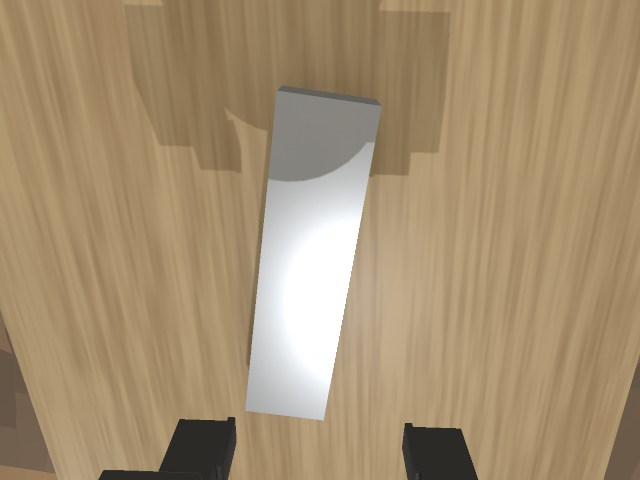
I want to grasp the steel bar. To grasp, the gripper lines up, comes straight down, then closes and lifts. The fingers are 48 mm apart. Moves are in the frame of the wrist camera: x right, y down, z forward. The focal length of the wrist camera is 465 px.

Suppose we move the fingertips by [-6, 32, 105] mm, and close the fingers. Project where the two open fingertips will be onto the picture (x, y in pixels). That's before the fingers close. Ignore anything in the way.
[260, 409] and [354, 412]

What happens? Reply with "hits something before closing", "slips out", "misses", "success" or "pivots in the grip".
misses
